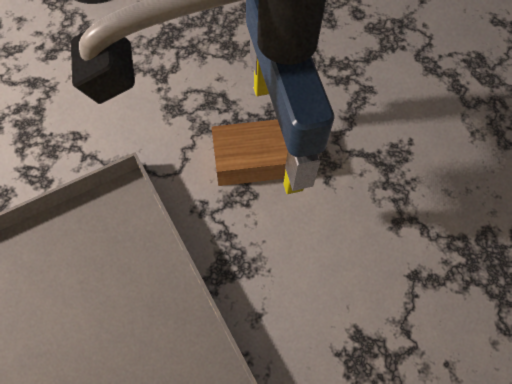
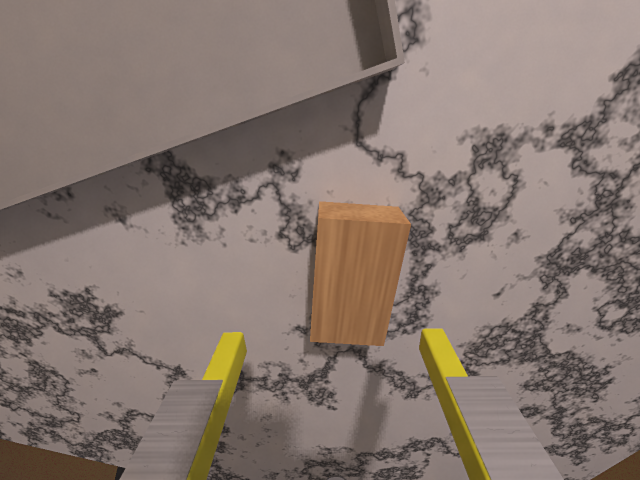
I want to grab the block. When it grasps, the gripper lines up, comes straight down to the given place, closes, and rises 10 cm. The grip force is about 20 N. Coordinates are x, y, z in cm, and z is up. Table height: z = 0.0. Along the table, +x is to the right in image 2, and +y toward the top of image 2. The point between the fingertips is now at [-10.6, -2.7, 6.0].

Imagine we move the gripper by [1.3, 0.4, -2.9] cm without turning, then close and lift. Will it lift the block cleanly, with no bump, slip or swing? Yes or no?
No
